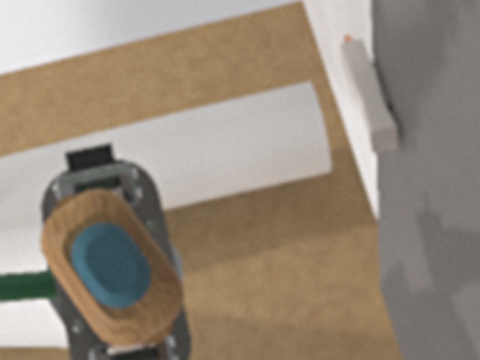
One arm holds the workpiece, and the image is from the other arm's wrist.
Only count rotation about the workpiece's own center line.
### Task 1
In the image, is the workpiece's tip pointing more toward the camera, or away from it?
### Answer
Toward
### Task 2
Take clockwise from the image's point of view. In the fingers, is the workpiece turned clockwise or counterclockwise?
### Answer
Counterclockwise
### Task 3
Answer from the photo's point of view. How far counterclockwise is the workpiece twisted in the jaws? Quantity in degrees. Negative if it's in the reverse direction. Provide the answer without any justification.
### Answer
24
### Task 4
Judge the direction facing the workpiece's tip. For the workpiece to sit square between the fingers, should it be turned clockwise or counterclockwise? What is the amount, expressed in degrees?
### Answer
24° clockwise
